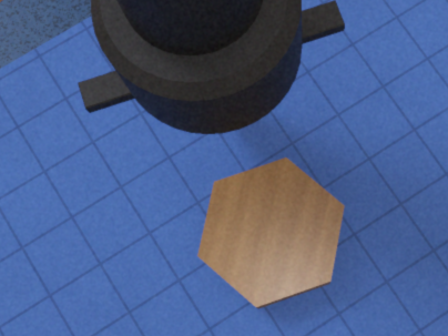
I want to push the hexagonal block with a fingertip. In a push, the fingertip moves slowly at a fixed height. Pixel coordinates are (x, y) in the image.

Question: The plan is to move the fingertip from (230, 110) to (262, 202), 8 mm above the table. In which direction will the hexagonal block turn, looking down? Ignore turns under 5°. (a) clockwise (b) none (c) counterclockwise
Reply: b
